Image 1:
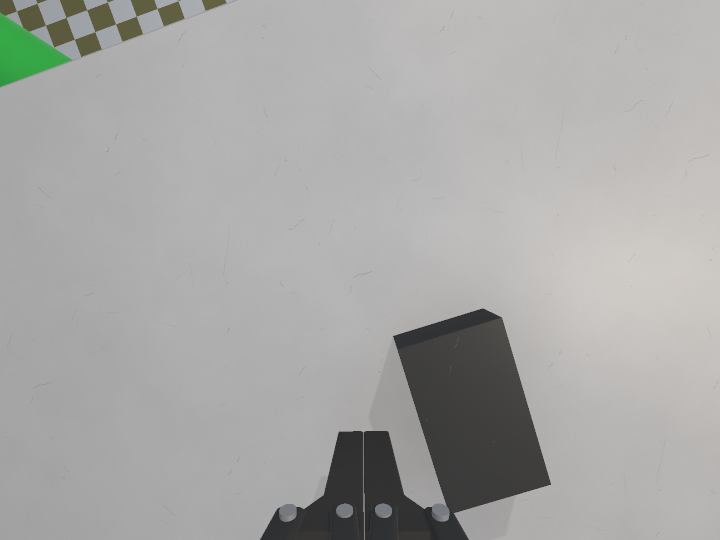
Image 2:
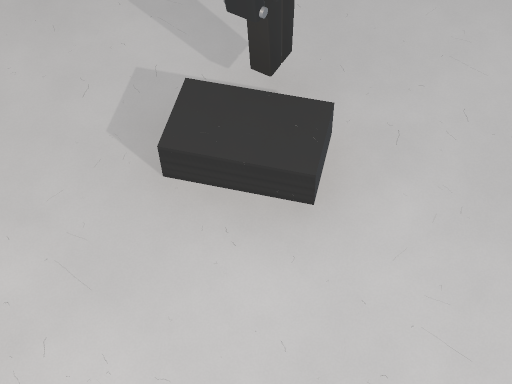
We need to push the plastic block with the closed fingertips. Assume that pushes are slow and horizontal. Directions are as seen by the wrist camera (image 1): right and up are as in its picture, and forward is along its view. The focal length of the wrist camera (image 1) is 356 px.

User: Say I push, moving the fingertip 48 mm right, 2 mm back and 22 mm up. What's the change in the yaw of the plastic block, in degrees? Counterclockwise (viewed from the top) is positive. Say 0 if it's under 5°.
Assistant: -24

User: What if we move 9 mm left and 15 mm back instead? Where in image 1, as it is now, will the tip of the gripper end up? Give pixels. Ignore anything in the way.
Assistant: (337, 465)
